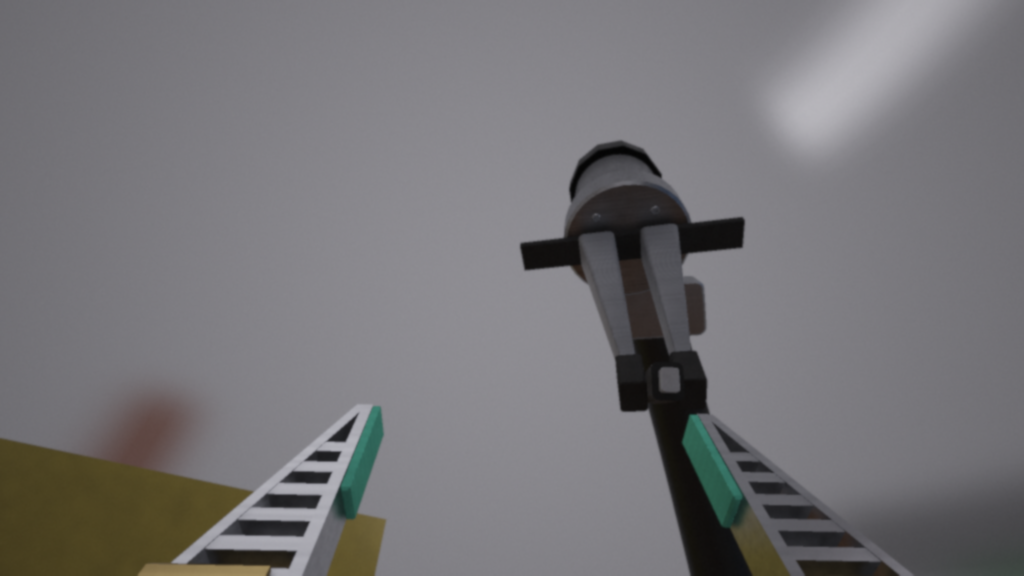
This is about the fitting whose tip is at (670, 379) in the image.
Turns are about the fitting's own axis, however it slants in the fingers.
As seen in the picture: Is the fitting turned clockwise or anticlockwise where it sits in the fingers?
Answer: clockwise

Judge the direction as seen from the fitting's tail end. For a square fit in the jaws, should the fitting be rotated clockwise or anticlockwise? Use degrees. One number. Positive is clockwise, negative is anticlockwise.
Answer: 4

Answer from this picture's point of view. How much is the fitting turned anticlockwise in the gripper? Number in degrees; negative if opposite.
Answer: -4
